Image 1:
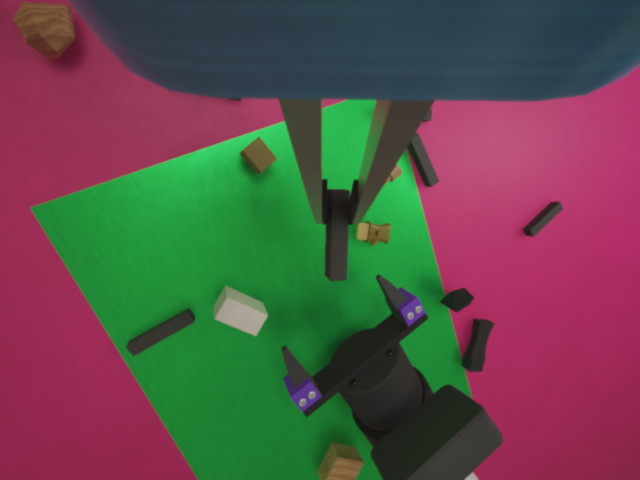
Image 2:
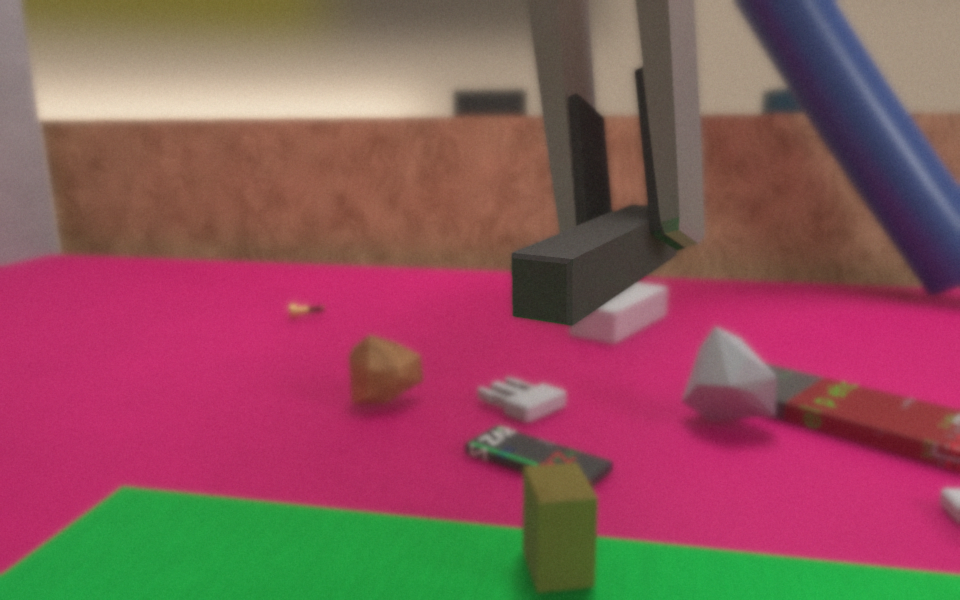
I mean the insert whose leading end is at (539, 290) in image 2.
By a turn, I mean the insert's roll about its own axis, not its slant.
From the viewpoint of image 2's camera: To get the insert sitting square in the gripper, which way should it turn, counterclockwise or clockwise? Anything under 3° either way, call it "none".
counterclockwise
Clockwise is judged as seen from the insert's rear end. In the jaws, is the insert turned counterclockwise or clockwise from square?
counterclockwise
